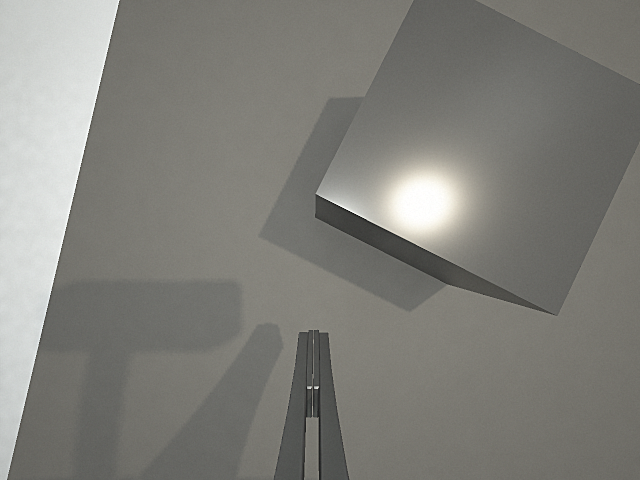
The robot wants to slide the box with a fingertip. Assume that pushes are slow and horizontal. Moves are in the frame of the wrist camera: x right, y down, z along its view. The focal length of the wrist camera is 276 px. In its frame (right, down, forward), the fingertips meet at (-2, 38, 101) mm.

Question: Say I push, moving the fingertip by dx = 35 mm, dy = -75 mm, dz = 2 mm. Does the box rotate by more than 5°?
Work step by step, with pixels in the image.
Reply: The push goes from (313, 344) to (407, 140).
In the image, it goes mostly up.
The center of mass is at (440, 173). Projected to the push's height, it's at (462, 160).
The push's line passes left of the center of mass.
Pushing up, left of the center of mass, turns it clockwise.
Answer: Yes
